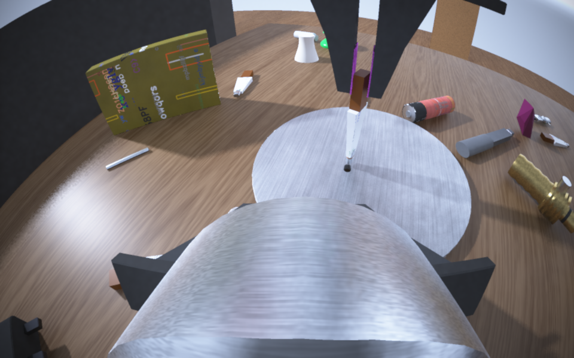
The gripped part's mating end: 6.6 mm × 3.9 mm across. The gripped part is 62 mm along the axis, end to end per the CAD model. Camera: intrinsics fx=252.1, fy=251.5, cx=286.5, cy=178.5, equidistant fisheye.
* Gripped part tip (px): (349, 161)
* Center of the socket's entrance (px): (347, 168)
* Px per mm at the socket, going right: 1.5
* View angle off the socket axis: 47 degrees
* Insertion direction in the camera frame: [0.04, 0.69, 0.73]
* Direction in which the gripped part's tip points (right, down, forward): [0.04, 0.69, 0.73]
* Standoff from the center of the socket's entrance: 3 mm
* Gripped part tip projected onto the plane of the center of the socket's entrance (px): (348, 164)

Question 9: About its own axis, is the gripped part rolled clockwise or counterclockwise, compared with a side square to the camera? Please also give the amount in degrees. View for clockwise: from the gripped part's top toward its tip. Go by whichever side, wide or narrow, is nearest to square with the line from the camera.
Can't tell exactly from this view: probably between 44 degrees clockwise and 10 degrees clockwise. I'd look again from closer, or from another side.

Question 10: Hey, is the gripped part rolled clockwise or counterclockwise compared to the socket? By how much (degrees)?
Can't tell exactly from this view: probably between 44 degrees clockwise and 10 degrees clockwise. A closer look or another angle would help.

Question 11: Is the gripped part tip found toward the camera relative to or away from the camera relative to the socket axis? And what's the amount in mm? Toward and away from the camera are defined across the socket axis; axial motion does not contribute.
Away, 4 mm

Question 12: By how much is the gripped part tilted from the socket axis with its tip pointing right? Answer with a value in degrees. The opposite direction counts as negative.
0

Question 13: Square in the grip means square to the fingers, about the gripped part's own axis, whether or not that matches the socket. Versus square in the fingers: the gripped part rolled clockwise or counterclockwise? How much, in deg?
Unclear from this view: somewhere between 34 degrees clockwise and 0 degrees. I'd look again from closer, or from another side.

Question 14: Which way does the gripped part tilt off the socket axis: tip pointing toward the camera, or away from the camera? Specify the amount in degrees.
0 degrees
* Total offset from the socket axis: 4 mm
